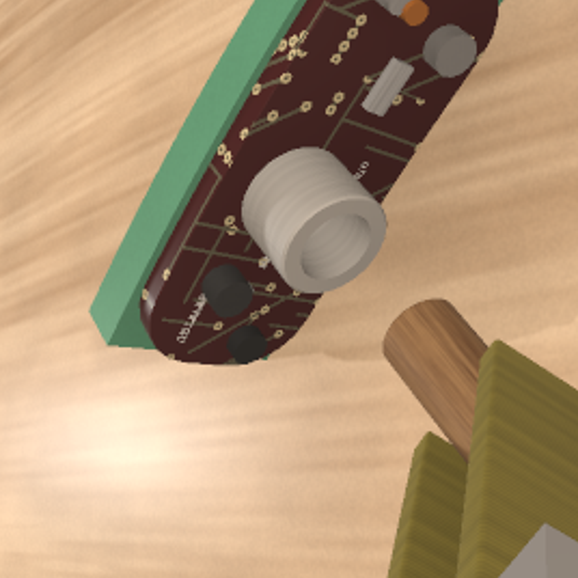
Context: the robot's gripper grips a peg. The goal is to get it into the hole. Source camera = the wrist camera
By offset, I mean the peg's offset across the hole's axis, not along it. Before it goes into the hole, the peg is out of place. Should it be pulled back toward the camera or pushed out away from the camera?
Pushed out
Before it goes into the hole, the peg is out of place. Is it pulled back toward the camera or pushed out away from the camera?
Pulled back
